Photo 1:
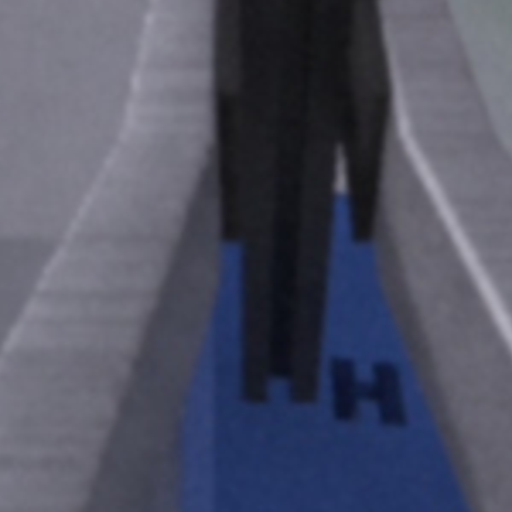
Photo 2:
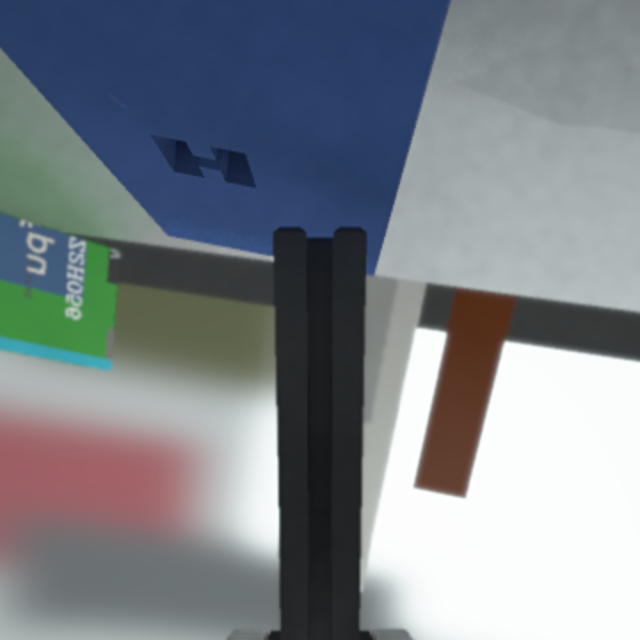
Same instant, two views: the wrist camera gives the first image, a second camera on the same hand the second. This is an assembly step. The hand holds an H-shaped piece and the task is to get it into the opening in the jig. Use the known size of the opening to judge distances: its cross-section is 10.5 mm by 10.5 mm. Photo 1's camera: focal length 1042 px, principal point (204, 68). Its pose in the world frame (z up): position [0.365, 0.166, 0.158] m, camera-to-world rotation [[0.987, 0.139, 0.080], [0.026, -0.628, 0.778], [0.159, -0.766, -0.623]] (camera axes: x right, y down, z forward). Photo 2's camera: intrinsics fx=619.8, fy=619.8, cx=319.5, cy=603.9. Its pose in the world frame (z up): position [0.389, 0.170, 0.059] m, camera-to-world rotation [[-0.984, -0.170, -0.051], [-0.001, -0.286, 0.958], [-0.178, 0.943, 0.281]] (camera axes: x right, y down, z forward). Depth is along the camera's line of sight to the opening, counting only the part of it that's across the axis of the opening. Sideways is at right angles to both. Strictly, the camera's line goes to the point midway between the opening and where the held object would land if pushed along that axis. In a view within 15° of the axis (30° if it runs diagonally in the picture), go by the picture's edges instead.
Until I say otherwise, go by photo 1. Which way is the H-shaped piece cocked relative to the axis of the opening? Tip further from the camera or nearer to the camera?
further

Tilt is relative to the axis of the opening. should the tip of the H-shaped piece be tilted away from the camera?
no

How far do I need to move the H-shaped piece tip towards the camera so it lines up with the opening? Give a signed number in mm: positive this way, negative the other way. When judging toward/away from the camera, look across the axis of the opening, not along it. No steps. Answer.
-8.1
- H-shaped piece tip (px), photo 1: (277, 371)
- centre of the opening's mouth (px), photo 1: (366, 390)
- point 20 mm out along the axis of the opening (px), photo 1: (405, 303)
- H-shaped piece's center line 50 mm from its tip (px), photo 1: (289, 100)
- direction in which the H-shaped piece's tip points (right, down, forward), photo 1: [0.02, 0.76, 0.65]
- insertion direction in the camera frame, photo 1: [-0.16, 0.77, 0.62]
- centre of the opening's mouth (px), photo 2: (207, 163)
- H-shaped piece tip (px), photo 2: (319, 239)
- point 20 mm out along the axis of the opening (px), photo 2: (187, 345)
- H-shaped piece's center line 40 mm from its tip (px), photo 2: (319, 576)
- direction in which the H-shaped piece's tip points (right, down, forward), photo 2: [0.00, -0.97, -0.26]
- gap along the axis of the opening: 6.1 mm
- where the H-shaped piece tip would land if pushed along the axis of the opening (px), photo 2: (329, 179)
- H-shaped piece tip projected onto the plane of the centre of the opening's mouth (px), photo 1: (268, 397)
